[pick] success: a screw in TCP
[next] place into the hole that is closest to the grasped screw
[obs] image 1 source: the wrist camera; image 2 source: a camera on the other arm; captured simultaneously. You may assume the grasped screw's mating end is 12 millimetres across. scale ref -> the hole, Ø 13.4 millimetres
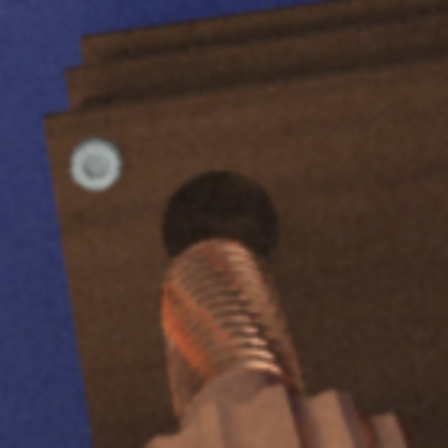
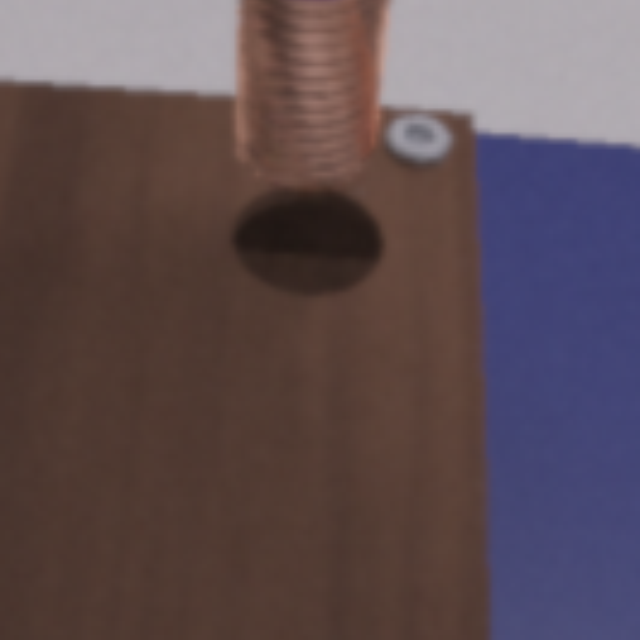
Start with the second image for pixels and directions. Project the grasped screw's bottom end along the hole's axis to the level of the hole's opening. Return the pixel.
(295, 236)
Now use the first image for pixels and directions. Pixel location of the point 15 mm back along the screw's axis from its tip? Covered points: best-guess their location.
(233, 372)
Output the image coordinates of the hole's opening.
(220, 228)
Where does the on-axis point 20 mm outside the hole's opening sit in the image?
(213, 321)
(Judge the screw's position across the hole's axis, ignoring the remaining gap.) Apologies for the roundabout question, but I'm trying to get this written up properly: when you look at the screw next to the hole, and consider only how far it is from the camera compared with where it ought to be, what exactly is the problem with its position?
It's too far from the camera
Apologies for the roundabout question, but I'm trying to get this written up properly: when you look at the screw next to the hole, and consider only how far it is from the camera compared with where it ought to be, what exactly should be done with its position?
Move it closer to the camera
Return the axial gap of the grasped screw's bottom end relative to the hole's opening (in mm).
11.8
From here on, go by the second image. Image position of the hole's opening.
(307, 238)
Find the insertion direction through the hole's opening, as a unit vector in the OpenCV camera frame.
[0.00, 0.65, 0.76]
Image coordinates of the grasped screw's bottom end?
(305, 139)
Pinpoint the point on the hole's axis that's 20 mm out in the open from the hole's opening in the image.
(326, 69)
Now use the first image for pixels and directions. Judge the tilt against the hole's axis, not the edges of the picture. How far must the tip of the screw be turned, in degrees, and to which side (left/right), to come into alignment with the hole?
8.2 degrees, right
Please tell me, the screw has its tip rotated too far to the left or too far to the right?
Too far to the left.
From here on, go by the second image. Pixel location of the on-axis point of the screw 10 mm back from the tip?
(310, 61)
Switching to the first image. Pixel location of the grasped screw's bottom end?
(216, 291)
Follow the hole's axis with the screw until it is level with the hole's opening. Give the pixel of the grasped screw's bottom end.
(220, 238)
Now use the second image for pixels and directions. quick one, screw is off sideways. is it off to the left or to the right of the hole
to the left
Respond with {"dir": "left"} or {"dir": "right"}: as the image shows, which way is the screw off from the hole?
{"dir": "left"}
